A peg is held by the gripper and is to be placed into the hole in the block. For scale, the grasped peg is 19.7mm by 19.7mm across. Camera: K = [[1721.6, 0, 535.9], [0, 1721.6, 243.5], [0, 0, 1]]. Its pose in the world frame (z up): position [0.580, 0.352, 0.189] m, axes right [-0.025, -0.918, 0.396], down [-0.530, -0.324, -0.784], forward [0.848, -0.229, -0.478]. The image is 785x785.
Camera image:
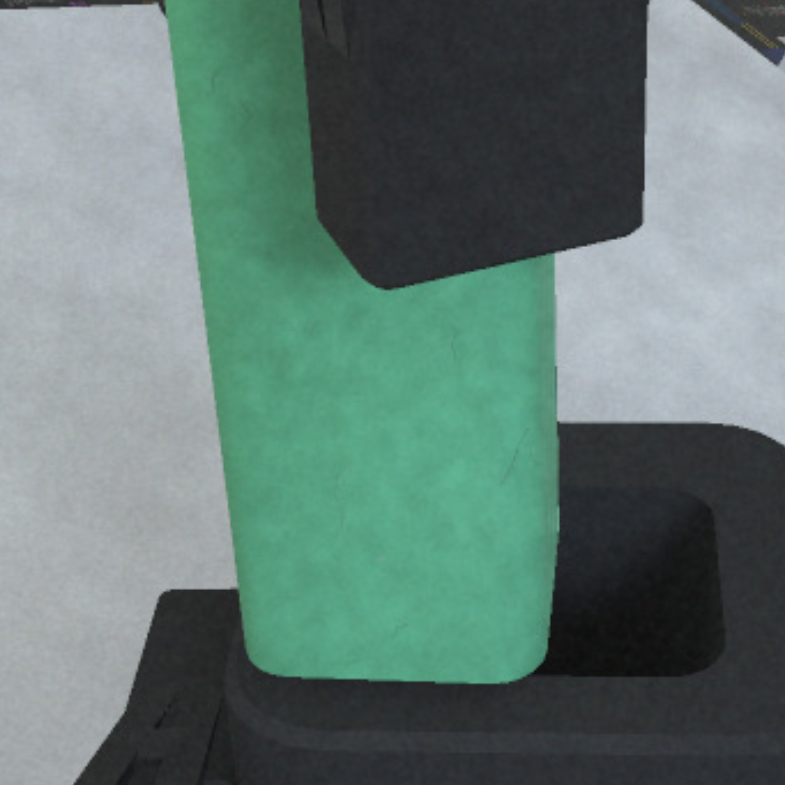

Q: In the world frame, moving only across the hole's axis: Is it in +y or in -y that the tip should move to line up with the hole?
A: -y
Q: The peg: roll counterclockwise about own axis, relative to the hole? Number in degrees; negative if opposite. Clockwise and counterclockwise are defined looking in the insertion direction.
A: -2
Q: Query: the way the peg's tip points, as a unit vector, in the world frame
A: [-0.08, -0.41, -0.91]
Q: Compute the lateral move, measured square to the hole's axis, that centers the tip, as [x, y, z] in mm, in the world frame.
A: [1.8, -10.3, 4.5]
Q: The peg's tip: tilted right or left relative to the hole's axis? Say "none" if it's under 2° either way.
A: none
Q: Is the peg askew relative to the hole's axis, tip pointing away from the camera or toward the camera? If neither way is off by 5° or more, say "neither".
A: neither
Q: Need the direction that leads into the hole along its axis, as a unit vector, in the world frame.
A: [-0.07, -0.41, -0.91]
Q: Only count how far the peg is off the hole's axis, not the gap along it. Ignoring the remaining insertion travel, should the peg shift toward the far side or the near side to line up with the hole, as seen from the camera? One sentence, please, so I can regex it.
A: It should shift toward the far side.
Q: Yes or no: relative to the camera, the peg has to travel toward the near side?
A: No
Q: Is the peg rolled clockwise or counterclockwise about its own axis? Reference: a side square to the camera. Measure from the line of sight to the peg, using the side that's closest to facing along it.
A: Clockwise
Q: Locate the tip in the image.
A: (409, 581)
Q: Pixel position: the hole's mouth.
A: (572, 574)
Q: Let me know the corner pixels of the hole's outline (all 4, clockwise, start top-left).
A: (437, 485), (711, 487), (729, 678), (411, 674)
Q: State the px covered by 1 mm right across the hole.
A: 14.3
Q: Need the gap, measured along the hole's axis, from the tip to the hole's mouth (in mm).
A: 1.2 mm
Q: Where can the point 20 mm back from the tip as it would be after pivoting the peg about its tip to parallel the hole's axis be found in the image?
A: (394, 331)
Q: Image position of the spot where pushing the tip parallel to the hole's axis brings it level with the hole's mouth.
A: (410, 594)
